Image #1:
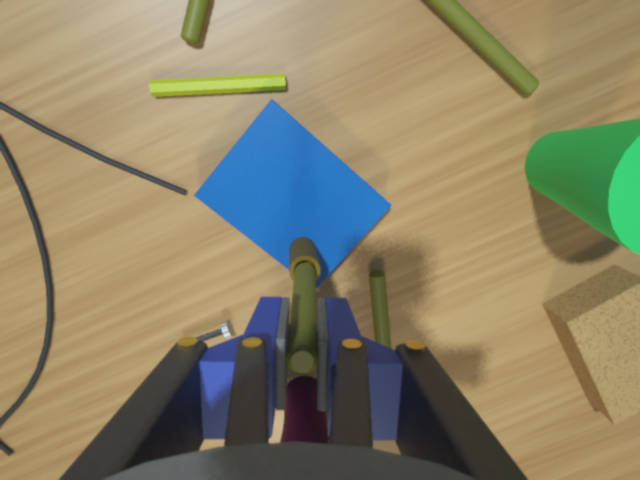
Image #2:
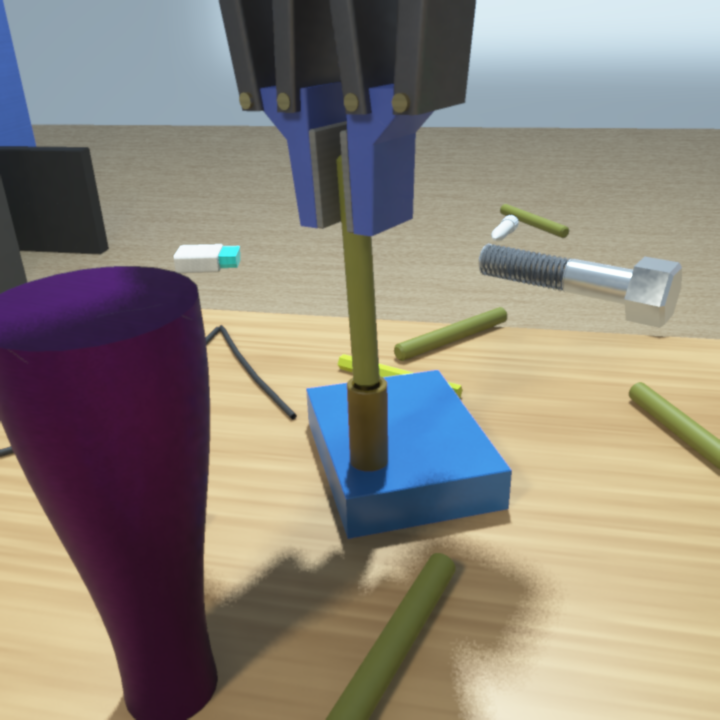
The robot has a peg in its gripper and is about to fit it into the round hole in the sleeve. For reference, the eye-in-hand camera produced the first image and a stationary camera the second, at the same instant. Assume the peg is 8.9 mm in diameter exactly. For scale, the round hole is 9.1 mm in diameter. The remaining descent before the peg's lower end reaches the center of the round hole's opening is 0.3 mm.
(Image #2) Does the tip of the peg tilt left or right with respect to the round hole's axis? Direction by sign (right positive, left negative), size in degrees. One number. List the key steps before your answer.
Tip at (366,382)
30 mm back along its center line: (361,297)
If it were straight, that would be at (364,298)
The difference has a component of 3.4 px left
At about 3.19 px/mm, that's 3.4 / 3.19 = 1.1 mm
Its rear end leans asin(1.1 / 30) = 2° that way, so its tip points right
Answer: 2
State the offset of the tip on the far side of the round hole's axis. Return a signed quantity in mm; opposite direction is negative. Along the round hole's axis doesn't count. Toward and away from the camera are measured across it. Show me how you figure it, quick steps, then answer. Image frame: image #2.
Image #2: tip at (366,382), round hole at (367,383)
Image #1: tip at (304,271), round hole at (305,271)
Let g be the gap along the axis, d the offset away from image #2's camera, and s the offset to the right in image #2
s ≈ -0.1 mm
In image #2 it looks 0.3 mm out along the axis: 0.87 g + 0.49 d = 0.3
In image #1 it looks 0.2 mm out along the axis: 0.34 g - 0.81 d - 0.47 s = 0.2
Solving: g = 0.4 mm, d = 0.0 mm
Answer: 0.0
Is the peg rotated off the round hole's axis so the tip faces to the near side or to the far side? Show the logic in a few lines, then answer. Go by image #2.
If it were straight, the peg would be seen about 61° from end-on
It's seen about 63° from end-on
Its rear end leans 63 - 61 = 2° to the far side, so its tip points to the near side
Answer: near side
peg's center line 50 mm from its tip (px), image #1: (303,322)
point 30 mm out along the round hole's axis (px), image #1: (308,298)
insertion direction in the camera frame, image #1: [-0.07, -0.27, 0.96]
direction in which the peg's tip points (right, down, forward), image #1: [-0.02, -0.27, 0.96]
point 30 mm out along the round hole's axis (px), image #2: (364,299)
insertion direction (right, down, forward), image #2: [0.03, 0.89, 0.46]
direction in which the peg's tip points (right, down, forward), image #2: [0.06, 0.90, 0.43]
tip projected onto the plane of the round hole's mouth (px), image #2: (366,383)
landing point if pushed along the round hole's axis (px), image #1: (304,271)
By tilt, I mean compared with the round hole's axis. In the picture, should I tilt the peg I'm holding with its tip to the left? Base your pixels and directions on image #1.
Yes
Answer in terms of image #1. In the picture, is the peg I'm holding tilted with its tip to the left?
No
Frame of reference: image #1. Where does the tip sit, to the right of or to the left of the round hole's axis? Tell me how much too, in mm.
left, 0.1 mm
